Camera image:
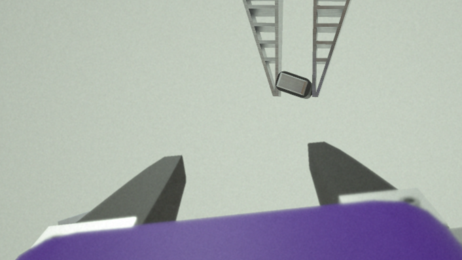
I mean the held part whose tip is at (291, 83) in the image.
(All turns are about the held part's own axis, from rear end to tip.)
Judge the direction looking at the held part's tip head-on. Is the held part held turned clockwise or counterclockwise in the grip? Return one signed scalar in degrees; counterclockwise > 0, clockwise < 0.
-18
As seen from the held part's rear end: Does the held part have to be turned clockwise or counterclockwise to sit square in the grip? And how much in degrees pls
clockwise, 18°
